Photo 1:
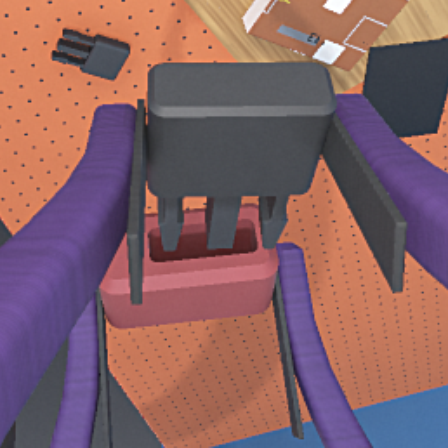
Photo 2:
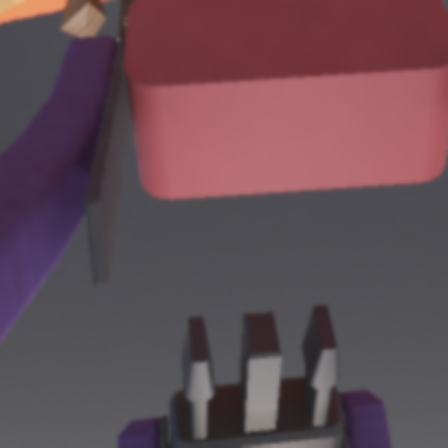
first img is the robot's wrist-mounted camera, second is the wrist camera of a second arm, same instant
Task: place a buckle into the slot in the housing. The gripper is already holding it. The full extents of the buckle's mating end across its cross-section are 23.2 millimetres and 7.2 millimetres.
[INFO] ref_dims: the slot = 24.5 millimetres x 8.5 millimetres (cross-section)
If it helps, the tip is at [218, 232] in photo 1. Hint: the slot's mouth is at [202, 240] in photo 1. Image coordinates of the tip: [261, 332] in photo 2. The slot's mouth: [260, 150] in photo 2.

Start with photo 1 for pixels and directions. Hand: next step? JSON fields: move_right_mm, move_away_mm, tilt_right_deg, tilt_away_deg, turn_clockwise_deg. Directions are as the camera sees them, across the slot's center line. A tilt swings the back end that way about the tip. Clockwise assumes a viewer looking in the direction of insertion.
{"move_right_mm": -3.1, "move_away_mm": 11.3, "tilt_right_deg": -3, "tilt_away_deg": 0, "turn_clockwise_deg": -4}
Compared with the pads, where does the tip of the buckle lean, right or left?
Left
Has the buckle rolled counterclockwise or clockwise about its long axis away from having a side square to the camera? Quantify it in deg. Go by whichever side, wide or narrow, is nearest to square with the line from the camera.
Counterclockwise, 13 degrees
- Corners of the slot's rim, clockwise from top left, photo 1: [147, 228], [252, 218], [259, 251], [150, 263]
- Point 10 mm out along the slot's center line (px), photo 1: [203, 218]
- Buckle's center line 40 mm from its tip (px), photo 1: [239, 100]
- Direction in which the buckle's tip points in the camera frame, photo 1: [-0.04, 0.68, 0.73]
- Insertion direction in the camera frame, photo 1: [0.02, 0.68, 0.73]
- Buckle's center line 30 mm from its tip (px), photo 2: [254, 440]
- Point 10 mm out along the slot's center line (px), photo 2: [261, 198]
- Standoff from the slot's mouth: 25.2 mm
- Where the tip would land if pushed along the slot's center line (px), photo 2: [259, 218]
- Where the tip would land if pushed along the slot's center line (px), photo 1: [215, 289]
